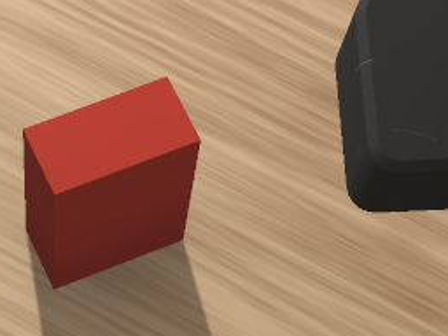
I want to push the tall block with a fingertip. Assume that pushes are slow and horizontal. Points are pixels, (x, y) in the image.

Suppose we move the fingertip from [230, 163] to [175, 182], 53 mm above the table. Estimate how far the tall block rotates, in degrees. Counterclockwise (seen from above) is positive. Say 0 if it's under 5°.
-14
